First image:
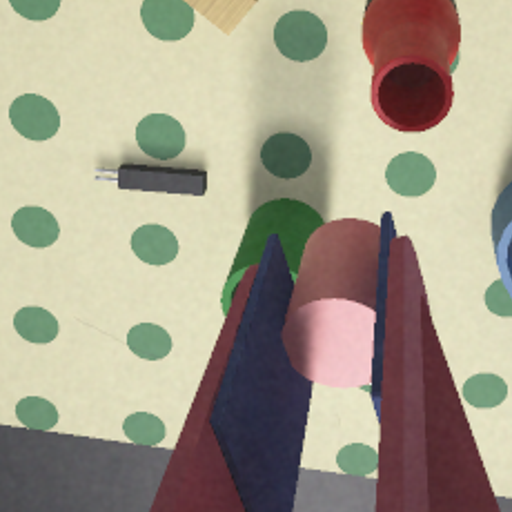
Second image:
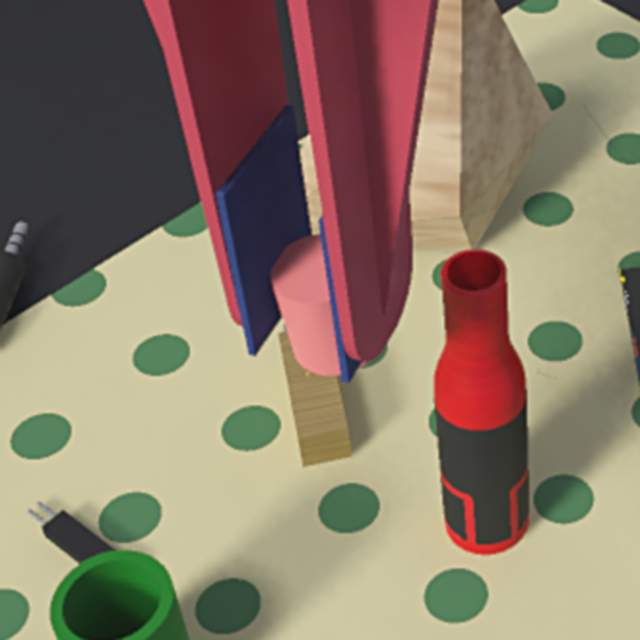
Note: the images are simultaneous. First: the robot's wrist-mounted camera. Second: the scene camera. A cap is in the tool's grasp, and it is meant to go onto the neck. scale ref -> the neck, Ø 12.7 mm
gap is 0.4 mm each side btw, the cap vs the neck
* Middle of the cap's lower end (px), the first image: (353,258)
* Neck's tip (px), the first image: (411,95)
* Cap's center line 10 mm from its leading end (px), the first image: (346,299)
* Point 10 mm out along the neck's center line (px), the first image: (412,120)
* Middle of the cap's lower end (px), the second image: (338,341)
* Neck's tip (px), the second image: (473,271)
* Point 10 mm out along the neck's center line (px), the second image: (471,233)
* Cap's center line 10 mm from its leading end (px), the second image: (328,304)
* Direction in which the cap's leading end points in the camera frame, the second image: [0.05, 0.70, 0.71]
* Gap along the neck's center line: 0.8 mm
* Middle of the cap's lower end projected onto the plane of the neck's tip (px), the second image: (339,344)
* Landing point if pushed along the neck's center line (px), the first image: (353,256)
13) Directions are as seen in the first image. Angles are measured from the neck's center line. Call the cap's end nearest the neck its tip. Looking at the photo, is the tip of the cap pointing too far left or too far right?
It's pointing too far right.
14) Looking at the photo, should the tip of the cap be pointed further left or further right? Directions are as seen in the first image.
It should be pointed further left.
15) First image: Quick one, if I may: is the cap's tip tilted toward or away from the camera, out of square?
Toward
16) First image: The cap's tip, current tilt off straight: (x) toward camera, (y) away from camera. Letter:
x
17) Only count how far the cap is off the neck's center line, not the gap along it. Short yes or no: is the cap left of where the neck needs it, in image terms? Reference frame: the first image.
Yes
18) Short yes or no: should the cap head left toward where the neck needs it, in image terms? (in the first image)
No
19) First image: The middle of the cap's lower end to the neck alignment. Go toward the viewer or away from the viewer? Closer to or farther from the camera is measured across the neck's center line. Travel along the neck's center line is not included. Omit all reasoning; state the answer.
Toward
